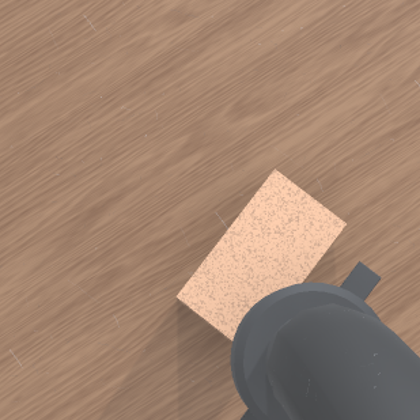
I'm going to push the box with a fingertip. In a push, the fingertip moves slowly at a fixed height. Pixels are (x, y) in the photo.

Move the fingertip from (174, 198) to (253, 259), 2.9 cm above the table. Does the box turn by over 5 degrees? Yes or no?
No
